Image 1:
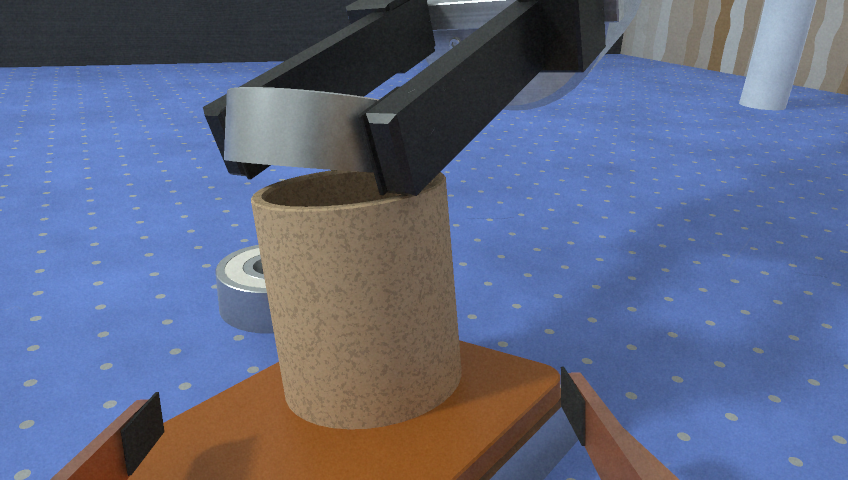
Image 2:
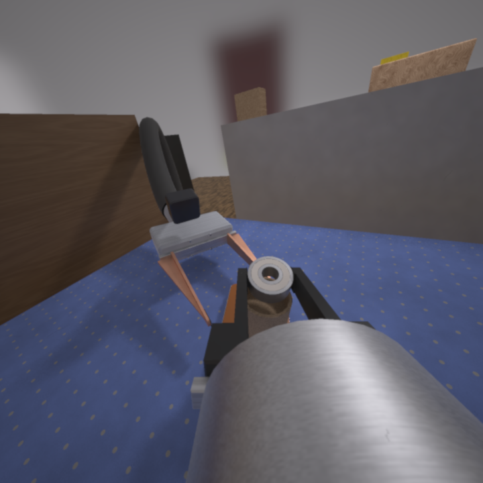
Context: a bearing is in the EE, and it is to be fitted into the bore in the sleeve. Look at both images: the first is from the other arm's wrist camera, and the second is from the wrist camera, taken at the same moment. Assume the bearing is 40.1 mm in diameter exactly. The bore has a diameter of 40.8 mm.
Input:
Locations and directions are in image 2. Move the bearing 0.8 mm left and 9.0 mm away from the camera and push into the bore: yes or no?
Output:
No. That move goes the wrong way. Swing the bearing's rear end 14° away from the camera, pivoting on its leading end. Move the bearing 0.8 mm left and 9.0 mm towards the camera. Then push it straight in.
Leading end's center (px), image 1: (313, 166)
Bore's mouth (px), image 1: (349, 184)
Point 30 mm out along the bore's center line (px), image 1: (333, 57)
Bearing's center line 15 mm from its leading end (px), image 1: (317, 101)
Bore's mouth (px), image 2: (266, 294)
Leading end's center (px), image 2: (268, 283)
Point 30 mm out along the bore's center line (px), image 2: (269, 269)
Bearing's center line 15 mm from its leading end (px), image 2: (270, 273)
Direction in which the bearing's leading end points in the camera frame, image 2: [0.02, 0.70, 0.71]
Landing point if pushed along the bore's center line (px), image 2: (268, 287)
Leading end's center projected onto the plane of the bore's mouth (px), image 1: (317, 192)

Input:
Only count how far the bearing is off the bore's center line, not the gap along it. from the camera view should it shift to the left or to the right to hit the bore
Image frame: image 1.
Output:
to the right

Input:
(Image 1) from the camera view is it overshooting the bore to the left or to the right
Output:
to the left
